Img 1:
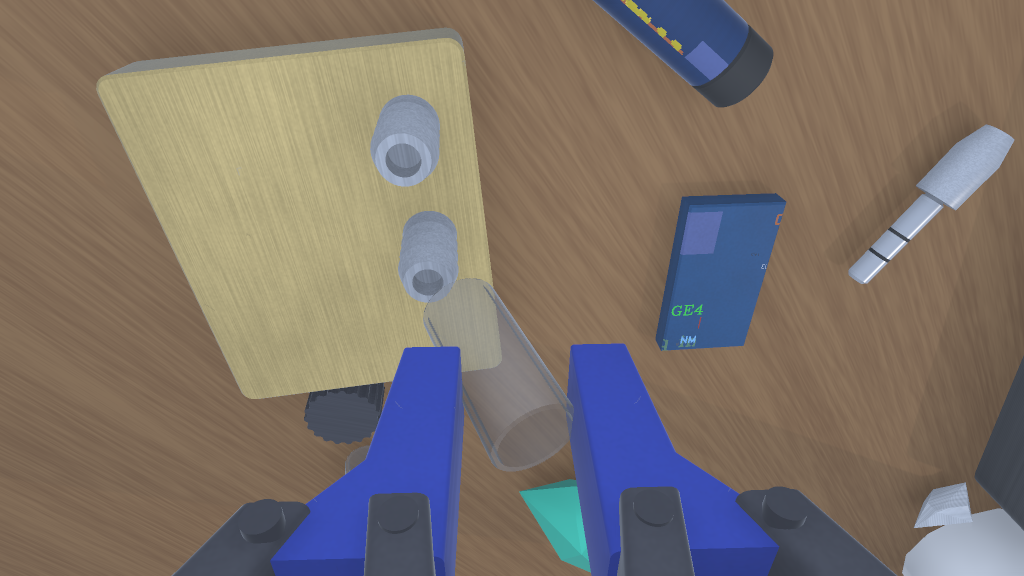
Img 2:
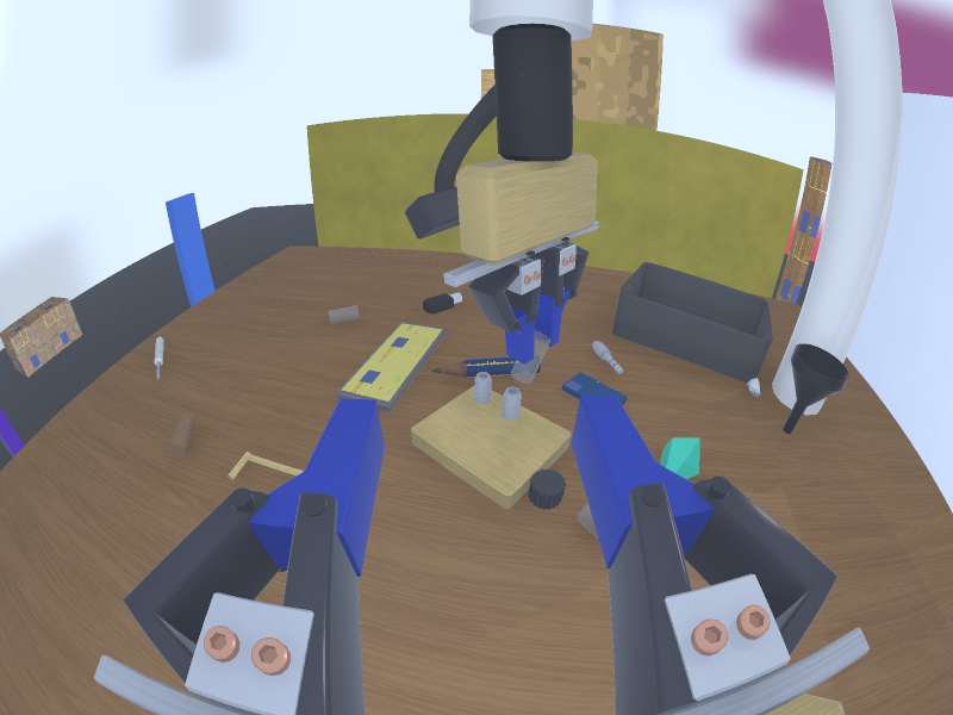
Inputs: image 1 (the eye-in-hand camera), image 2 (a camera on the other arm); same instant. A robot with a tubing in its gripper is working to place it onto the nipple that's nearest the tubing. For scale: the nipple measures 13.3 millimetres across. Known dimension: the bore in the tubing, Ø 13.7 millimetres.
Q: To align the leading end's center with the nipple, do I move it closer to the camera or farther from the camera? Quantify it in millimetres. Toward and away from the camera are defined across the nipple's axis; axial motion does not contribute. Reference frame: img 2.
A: Closer, 4.5 mm
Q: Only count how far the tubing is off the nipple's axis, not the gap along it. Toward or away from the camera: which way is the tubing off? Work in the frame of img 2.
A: Away from the camera
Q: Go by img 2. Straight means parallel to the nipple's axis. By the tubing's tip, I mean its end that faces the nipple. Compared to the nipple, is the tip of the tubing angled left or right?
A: Left.
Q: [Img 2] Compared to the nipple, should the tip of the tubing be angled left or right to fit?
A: Right.
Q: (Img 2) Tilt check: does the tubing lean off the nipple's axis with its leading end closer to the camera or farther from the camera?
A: Closer
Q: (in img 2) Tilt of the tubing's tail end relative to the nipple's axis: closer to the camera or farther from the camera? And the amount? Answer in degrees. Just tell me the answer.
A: Farther, 11.2 degrees
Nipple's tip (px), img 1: (427, 282)
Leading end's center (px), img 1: (460, 309)
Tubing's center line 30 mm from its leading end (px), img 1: (525, 420)
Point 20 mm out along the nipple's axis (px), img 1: (425, 340)
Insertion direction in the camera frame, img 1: [-0.10, -0.54, 0.83]
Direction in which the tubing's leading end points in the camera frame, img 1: [-0.42, -0.59, 0.69]
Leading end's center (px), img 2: (521, 377)
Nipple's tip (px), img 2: (512, 391)
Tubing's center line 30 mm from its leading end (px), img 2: (537, 340)
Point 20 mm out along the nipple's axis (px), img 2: (514, 367)
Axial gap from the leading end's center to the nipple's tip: 9.1 mm
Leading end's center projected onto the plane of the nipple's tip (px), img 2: (520, 387)
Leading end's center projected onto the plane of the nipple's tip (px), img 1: (459, 285)
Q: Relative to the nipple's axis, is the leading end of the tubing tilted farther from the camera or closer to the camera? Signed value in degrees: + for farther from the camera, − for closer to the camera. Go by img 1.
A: -5.8
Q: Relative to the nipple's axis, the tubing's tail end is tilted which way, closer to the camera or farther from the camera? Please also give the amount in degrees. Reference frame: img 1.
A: Farther, 5.8 degrees
